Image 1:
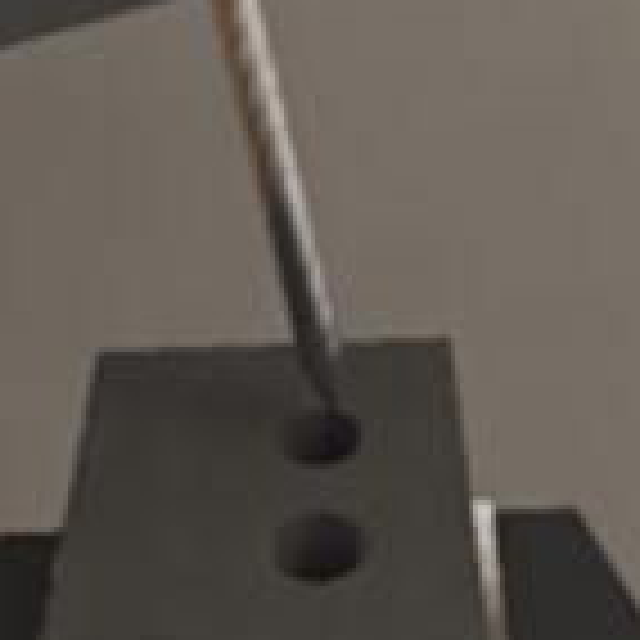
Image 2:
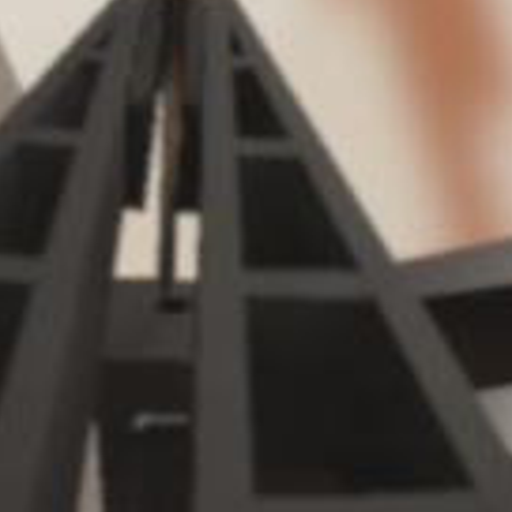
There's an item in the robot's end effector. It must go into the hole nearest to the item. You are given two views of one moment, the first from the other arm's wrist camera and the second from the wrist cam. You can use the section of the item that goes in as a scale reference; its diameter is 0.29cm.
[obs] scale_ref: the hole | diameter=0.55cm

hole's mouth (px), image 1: x=318, y=436
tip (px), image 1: x=335, y=413
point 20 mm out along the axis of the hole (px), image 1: x=308, y=153
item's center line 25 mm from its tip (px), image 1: x=254, y=71
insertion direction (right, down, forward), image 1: [0.01, 0.93, 0.37]
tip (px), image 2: x=165, y=296
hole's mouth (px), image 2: x=172, y=305
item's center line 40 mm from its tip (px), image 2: x=174, y=43
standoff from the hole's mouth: 1 mm
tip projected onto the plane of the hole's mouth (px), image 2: x=165, y=301
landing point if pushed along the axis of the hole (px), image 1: x=336, y=424
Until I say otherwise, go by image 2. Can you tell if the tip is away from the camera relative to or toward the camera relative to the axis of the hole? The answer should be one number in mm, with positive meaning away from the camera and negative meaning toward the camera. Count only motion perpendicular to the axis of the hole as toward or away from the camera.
1
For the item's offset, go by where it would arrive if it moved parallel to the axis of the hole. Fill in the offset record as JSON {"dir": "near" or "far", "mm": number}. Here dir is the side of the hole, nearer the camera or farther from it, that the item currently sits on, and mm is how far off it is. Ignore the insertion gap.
{"dir": "far", "mm": 1}
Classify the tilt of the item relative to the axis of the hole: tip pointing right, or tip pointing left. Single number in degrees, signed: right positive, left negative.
-3
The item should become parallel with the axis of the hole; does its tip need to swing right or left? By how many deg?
right, 3°
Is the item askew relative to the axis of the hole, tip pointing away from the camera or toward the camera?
away
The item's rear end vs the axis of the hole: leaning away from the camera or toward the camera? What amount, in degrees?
toward, 9°
